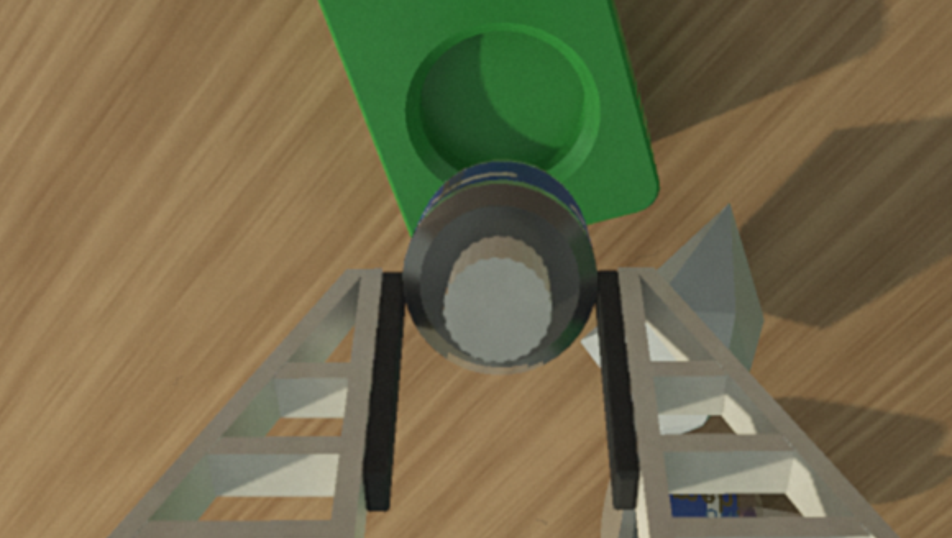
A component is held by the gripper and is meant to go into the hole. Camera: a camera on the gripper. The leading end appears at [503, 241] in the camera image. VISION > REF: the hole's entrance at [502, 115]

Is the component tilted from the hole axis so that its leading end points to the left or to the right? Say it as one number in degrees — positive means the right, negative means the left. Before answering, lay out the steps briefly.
Leading end at [503, 241]
30 mm back along its center line: [498, 292]
If it were straight, that would be at [503, 387]
The difference has a component of 4.2 px to the left
At about 9.68 px/mm, that's 4.2 / 9.68 = 0.4 mm
Its rear end leans asin(0.4 / 30) = 1° that way, so its leading end points to the right
Answer: 1

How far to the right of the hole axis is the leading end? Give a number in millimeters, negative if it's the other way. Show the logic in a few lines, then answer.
Leading end at [503, 241], hole at [502, 115]
Gap along the axis ≈ 31.8 mm
Pushed straight in, it lands at [503, 129]
Its miss has a component of 0.6 px to the right
Scale that way ≈ 6.95 px/mm
Offset = 0.6 / 6.95 = 0.1 mm
Answer: 0.1

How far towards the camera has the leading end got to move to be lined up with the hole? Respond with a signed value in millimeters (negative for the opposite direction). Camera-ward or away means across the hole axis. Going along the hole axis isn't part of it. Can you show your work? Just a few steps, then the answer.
Leading end at [503, 241], hole at [502, 115]
Gap along the axis ≈ 31.8 mm
Pushed straight in, it lands at [503, 129]
Its miss has a component of 14.4 px further from the camera
Scale that way ≈ 6.31 px/mm
Offset = 14.4 / 6.31 = 2.3 mm
Answer: 2.3

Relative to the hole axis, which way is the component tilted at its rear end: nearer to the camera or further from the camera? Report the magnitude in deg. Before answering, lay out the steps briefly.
Leading end at [503, 241]
30 mm back along its center line: [498, 292]
If it were straight, that would be at [503, 387]
The difference has a component of 83.6 px nearer to the camera
At about 7.95 px/mm, that's 83.6 / 7.95 = 10.5 mm
Its rear end leans asin(10.5 / 30) = 20° that way, so its leading end points further from the camera
Answer: 20° nearer

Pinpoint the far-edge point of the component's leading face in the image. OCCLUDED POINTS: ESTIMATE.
[502, 307]

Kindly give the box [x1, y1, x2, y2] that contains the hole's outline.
[419, 36, 585, 188]

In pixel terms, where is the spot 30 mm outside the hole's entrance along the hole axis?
[502, 218]

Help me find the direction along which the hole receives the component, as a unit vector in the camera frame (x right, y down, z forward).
[0.00, -0.53, 0.85]
